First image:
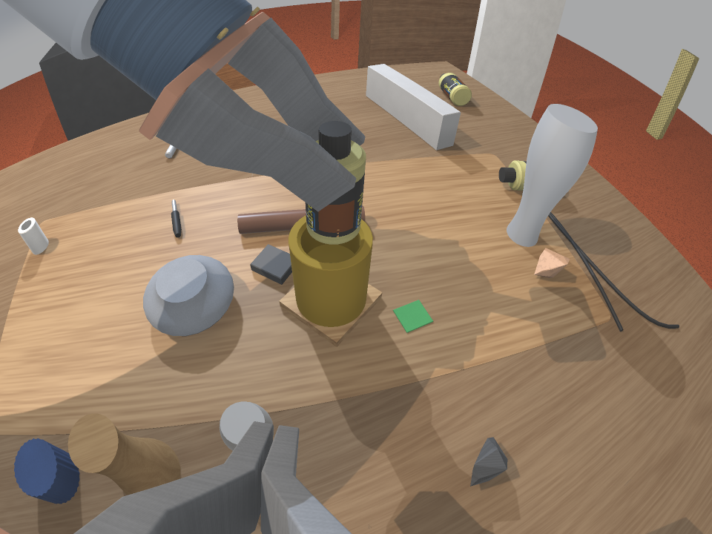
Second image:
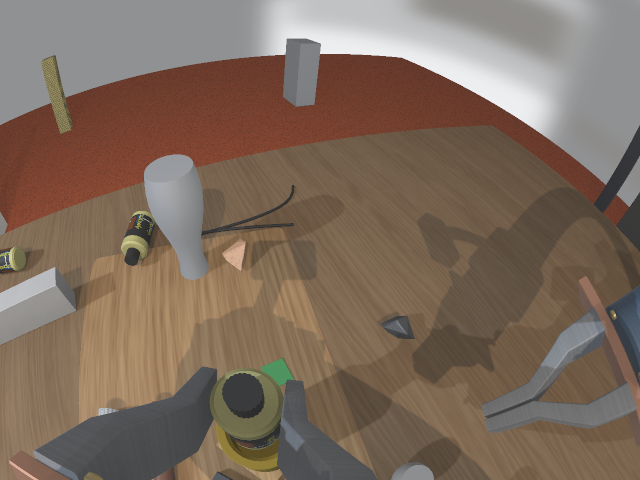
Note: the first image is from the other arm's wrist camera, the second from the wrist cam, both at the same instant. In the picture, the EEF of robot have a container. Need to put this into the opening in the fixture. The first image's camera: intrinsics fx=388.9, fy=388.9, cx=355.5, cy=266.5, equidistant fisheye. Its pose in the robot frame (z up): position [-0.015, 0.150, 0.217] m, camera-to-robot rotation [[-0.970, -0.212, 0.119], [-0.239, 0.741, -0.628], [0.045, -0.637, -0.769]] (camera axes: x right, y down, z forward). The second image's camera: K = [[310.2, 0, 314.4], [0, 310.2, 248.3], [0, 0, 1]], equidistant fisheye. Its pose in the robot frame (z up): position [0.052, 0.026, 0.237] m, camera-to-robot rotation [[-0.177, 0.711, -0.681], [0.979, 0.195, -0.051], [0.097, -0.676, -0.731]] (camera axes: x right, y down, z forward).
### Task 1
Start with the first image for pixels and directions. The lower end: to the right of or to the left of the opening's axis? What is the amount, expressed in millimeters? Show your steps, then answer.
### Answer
Lower end at (333, 227), opening at (330, 237)
Gap along the axis ≈ 6.3 mm
Pushed straight in, it lands at (333, 235)
Its miss has a component of 2.8 px right
Scale that way ≈ 1.81 px/mm
Offset = 2.8 / 1.81 = 1.5 mm
Answer: 1.5 mm right
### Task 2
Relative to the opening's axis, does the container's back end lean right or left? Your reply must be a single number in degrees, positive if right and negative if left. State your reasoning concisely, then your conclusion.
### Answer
Lower end at (333, 227)
50 mm back along its center line: (334, 149)
If it were straight, that would be at (334, 149)
The difference has a component of 0.5 px right
At about 2.21 px/mm, that's 0.5 / 2.21 = 0.2 mm
Its back end leans asin(0.2 / 50) = 0° that way
Answer: 0
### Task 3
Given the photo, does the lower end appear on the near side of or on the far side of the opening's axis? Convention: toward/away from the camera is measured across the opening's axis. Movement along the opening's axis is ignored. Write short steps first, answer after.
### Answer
Lower end at (333, 227), opening at (330, 237)
Gap along the axis ≈ 6.3 mm
Pushed straight in, it lands at (333, 235)
Its miss has a component of 1.7 px to the far side
Scale that way ≈ 1.3 px/mm
Offset = 1.7 / 1.3 = 1.3 mm
Answer: Far side
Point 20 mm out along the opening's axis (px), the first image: (330, 210)
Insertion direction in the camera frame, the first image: [-0.05, 0.64, 0.77]
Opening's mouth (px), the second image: (258, 428)
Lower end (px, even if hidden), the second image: (255, 423)
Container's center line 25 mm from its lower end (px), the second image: (251, 413)
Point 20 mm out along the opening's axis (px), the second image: (256, 421)
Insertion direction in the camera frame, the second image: [-0.10, 0.68, 0.73]
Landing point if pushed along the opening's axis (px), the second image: (256, 425)
